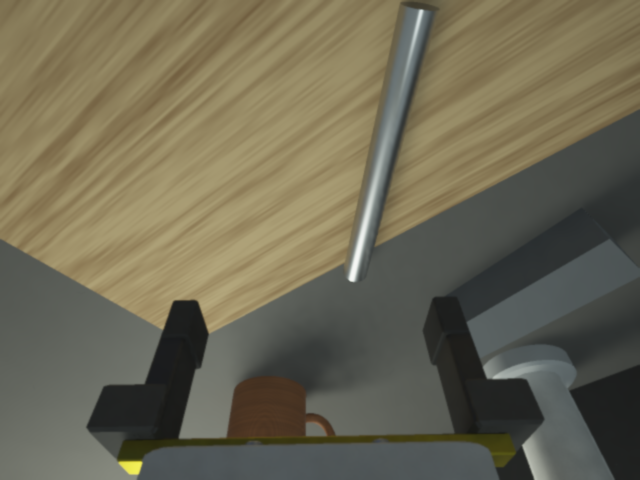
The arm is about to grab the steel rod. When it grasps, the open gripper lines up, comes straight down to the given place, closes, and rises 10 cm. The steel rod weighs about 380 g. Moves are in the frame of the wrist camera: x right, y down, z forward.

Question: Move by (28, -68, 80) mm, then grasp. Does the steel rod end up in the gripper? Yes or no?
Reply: No

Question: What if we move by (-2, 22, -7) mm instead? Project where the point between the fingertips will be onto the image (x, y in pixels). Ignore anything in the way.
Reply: (310, 377)

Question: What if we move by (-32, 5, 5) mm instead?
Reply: (236, 324)
